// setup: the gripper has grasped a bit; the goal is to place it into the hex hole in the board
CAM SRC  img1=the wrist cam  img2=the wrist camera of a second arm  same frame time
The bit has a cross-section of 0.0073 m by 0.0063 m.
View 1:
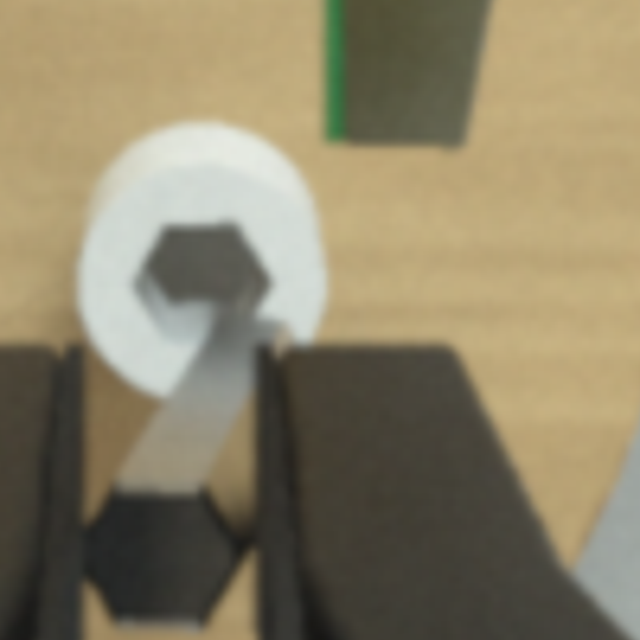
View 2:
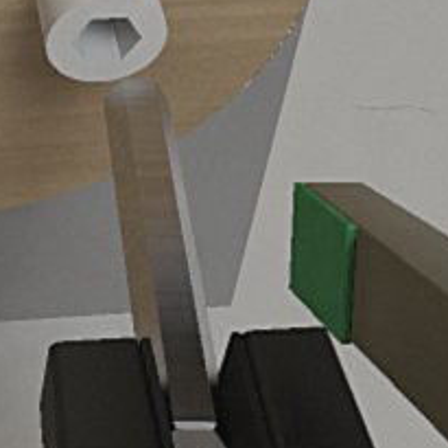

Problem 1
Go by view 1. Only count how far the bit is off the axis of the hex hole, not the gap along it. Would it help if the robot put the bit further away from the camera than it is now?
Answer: No

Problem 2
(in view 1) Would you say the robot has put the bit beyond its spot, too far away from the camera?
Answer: Yes

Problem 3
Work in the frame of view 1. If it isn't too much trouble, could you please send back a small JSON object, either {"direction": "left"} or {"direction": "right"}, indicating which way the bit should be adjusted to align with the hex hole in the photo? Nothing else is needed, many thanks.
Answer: {"direction": "left"}

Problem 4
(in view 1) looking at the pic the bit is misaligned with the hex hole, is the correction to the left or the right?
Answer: to the left

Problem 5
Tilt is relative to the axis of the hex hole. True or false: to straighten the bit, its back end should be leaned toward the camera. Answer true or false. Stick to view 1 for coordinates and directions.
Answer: false

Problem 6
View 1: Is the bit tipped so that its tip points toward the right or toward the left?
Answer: Its tip points toward the right.

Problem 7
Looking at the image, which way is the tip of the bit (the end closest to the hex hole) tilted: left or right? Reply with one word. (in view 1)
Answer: right

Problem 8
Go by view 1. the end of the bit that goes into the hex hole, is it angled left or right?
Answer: right
